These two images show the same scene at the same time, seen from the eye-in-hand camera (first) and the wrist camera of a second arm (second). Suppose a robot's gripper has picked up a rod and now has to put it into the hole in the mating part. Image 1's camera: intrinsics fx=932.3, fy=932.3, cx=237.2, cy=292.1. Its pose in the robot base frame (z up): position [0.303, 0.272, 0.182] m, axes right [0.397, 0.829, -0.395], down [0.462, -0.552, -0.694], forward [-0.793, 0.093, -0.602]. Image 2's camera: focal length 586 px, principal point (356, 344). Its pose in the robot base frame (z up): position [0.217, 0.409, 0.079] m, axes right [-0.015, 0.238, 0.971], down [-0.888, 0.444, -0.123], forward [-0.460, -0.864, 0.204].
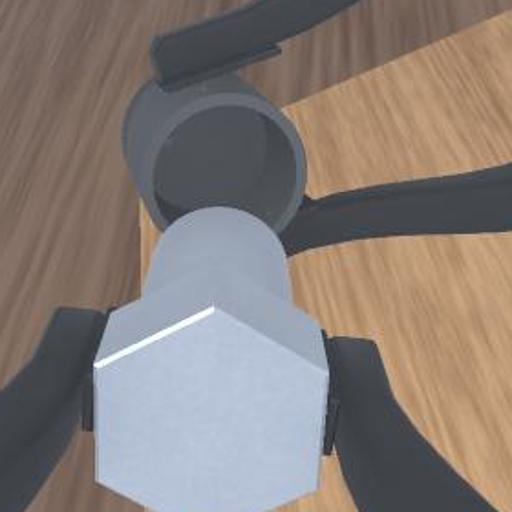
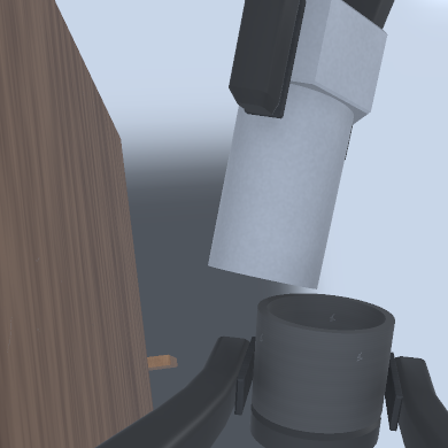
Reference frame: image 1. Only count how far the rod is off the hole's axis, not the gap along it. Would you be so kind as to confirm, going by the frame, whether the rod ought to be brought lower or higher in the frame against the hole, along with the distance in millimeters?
Higher, 15.7 mm

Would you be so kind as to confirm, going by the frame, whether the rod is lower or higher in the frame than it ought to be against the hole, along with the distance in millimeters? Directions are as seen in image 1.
Lower, 15.7 mm

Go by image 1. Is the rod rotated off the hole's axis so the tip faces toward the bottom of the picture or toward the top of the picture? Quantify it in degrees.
down, 3 degrees

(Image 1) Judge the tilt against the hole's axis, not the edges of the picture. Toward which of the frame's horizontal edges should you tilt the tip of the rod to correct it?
Toward the top edge

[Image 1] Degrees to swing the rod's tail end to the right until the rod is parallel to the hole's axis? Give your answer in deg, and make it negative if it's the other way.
13

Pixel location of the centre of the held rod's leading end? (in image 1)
(219, 273)

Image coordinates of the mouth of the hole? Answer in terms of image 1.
(225, 178)

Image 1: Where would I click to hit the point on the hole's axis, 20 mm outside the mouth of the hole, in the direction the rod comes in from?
(254, 216)

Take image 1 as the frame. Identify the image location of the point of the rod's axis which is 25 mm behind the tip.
(215, 331)

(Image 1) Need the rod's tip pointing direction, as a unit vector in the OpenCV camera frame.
[0.00, -0.37, 0.93]

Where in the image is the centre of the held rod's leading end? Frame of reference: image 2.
(263, 277)

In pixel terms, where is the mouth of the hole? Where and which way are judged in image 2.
(327, 311)

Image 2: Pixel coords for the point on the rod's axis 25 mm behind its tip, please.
(286, 163)

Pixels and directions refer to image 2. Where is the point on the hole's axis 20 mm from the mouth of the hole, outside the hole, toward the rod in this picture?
(336, 217)

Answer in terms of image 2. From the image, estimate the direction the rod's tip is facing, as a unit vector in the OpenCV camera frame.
[-0.22, 0.97, 0.10]

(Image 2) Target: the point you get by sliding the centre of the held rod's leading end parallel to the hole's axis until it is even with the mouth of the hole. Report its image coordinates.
(262, 296)

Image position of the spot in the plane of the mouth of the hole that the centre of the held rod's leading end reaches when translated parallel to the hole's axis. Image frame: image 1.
(213, 263)

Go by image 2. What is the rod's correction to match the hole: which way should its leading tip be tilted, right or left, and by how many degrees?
Right, 7 degrees

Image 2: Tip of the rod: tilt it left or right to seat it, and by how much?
Right by 7°
